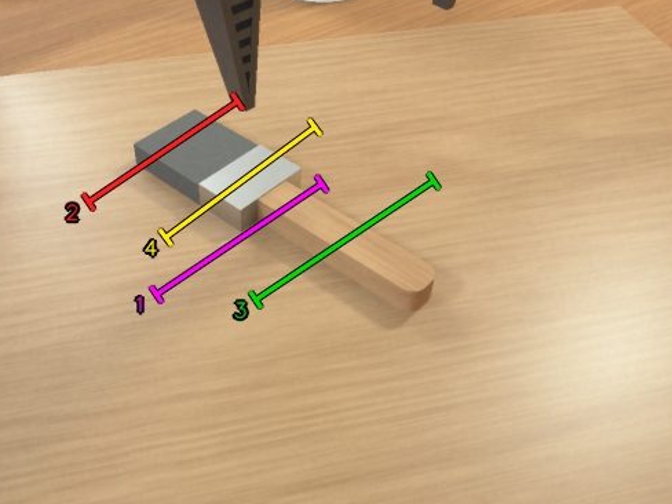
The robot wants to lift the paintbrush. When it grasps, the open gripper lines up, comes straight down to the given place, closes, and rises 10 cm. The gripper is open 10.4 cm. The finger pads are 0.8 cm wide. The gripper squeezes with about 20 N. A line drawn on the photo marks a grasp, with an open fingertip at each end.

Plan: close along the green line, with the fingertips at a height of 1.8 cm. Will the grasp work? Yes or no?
No
